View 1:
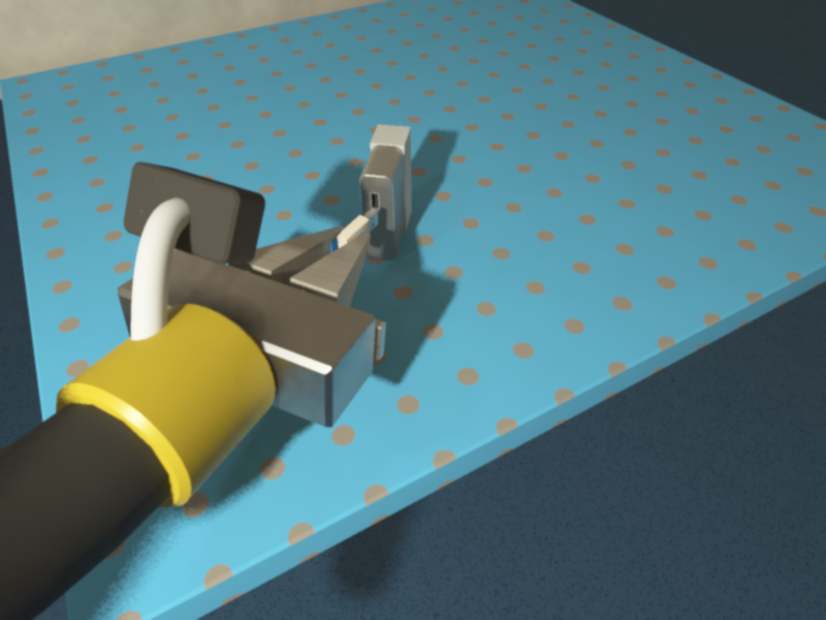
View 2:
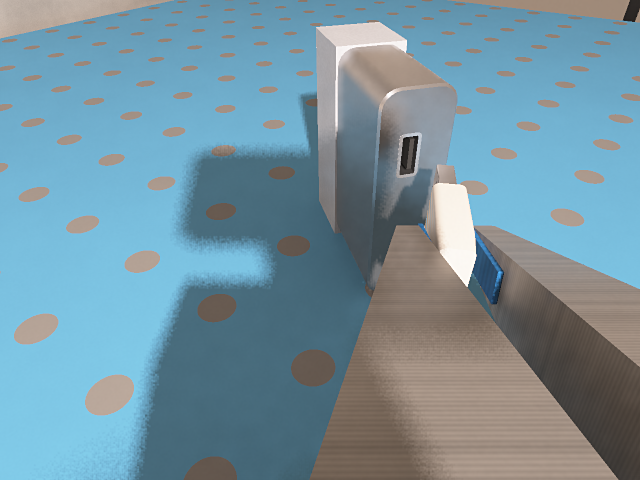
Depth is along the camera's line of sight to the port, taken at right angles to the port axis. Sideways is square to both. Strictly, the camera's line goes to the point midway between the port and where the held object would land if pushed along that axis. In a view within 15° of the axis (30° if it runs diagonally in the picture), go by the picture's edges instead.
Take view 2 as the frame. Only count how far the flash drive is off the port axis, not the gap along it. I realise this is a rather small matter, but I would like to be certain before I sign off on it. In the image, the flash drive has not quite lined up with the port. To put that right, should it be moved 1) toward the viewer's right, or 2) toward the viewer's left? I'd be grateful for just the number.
2
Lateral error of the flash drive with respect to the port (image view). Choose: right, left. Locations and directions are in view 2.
Right
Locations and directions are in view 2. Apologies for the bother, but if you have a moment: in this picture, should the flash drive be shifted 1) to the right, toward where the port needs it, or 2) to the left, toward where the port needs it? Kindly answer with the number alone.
2
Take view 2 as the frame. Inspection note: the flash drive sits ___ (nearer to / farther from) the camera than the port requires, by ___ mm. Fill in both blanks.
Farther from, 3.4 mm
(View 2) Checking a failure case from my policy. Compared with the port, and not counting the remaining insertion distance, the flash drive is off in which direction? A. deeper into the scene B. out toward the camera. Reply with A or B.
A
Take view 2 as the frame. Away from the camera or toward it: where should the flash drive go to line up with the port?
Toward it
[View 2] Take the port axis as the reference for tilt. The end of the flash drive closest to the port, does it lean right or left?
It leans right.
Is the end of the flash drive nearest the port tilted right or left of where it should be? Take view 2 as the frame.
right
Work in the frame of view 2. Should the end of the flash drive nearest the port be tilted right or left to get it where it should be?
left
